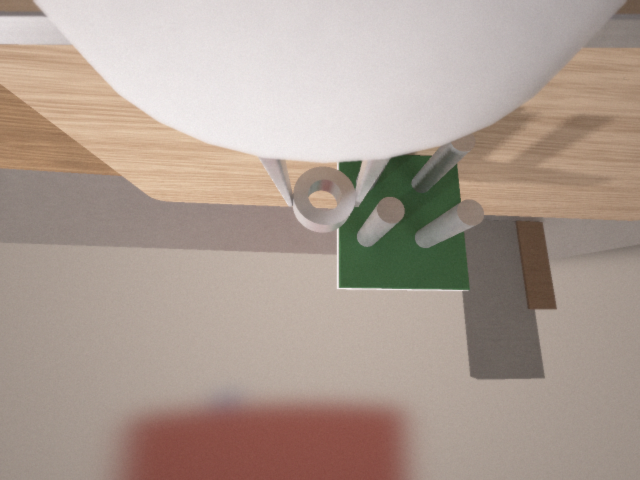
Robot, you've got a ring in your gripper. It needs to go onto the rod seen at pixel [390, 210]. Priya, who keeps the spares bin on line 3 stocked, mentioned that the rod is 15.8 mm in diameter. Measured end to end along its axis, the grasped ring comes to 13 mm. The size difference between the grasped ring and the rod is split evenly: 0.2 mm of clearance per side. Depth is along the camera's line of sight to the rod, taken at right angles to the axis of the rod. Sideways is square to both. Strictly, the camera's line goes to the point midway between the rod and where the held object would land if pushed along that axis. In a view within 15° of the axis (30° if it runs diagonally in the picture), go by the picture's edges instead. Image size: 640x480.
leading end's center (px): (321, 204)
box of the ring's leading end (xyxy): [292, 178, 350, 232]
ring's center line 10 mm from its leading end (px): (324, 197)
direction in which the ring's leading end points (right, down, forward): [-0.11, 0.26, 0.96]
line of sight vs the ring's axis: 23°
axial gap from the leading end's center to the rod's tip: 9.3 mm
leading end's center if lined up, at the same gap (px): (395, 204)
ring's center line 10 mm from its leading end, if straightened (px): (322, 198)
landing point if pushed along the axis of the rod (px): (320, 210)
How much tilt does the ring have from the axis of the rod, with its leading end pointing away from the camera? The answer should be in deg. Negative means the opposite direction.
-3
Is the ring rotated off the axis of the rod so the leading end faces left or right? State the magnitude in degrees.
left, 2°
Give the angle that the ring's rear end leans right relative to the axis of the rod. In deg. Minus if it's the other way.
+2
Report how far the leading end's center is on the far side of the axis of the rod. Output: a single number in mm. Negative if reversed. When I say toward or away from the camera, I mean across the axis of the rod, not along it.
-19.4
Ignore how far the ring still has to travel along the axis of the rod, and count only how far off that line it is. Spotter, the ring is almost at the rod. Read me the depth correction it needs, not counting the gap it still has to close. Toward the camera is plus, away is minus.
-19.4 mm
